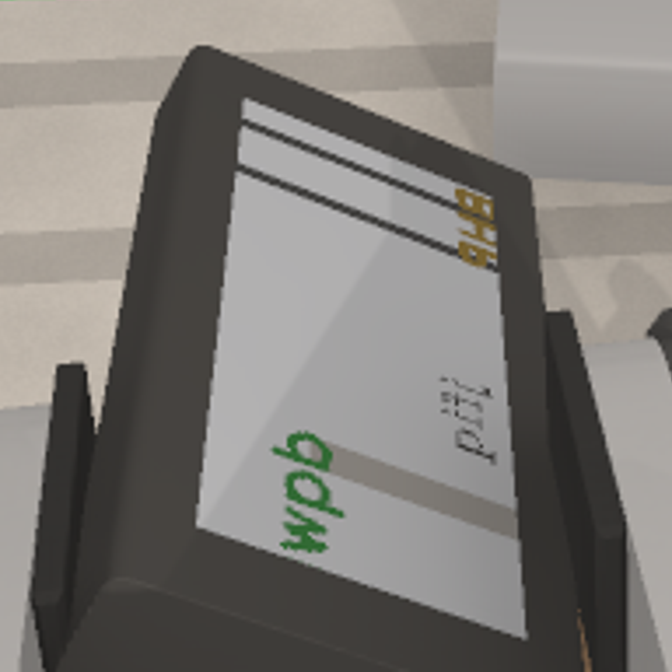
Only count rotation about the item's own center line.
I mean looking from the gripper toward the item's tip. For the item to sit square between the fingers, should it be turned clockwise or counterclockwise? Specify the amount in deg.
30° counterclockwise
